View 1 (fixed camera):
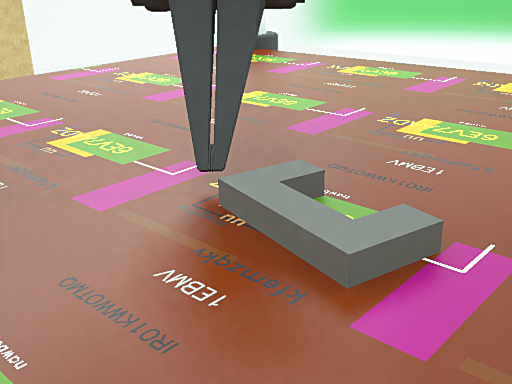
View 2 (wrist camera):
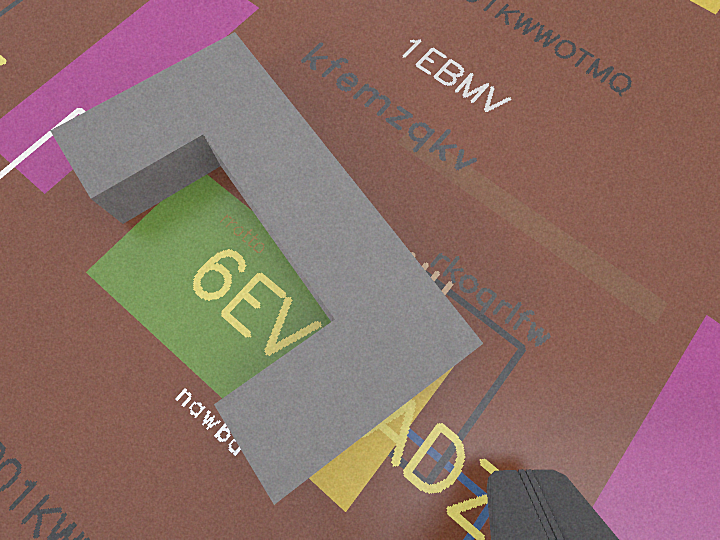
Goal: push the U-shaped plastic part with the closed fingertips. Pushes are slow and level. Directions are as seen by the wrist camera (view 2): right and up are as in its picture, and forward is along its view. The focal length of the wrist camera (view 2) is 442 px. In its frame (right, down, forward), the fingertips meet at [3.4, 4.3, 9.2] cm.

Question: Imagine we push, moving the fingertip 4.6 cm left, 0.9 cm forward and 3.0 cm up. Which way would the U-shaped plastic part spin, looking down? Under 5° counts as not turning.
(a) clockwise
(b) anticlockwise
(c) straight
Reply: a
